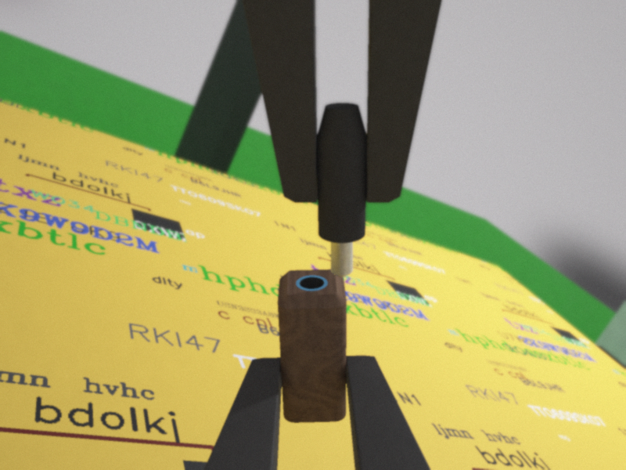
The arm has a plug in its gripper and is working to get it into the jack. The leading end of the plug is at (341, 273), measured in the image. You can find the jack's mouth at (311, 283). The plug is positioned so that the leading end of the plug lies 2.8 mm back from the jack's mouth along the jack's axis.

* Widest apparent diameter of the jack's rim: 25 px
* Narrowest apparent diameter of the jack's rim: 12 px
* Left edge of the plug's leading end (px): (334, 273)
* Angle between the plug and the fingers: 2°
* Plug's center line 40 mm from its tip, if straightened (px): (341, 114)
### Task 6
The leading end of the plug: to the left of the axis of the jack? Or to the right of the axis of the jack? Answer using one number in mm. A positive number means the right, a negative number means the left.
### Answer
7.6
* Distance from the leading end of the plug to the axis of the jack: 7.6 mm
